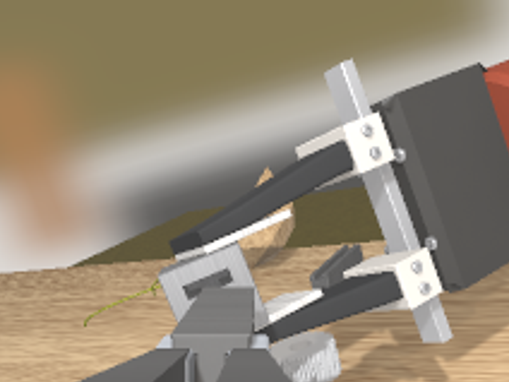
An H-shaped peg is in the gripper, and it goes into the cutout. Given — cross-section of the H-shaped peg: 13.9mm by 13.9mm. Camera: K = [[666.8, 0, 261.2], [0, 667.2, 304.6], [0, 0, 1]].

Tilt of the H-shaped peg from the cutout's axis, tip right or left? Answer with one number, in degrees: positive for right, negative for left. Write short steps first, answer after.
Tip at x=229, y=312
50 mm back along its center line: x=217, y=351
If it were straight, that would be at x=242, y=347
The difference has a component of 24.7 px left
At about 4.98 px/mm, that's 24.7 / 4.98 = 5.0 mm
Its back end leans asin(5.0 / 50) = 6° that way, so its tip points right
Answer: 6

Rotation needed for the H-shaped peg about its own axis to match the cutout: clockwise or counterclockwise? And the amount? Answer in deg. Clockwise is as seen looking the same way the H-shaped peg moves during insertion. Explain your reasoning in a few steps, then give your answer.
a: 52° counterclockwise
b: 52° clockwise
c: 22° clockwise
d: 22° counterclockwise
Across its tip, its midline runs from x=206, y=312 to x=252, y=312
Matched to the cutout, that would run from x=208, y=320 to x=251, y=303
So it's rolled about 22° clockwise
Answer: d

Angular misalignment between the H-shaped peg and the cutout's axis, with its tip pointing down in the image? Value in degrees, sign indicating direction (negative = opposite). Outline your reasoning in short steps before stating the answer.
Tip at x=229, y=312
50 mm back along its center line: x=217, y=351
If it were straight, that would be at x=242, y=347
The difference has a component of 3.9 px down in the image
At about 4.9 px/mm, that's 3.9 / 4.9 = 0.8 mm
Its back end leans asin(0.8 / 50) = 1° that way, so its tip points up in the image
Answer: -1
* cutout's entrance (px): x=214, y=299
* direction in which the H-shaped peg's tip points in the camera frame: [0.00, -0.15, 0.99]

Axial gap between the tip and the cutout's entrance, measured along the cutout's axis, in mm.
Unclear from nearly end-on: roughly 4 to 25 mm. A side view would help.
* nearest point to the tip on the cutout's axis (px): x=216, y=305
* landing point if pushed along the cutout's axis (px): x=227, y=306
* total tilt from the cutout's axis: 6°
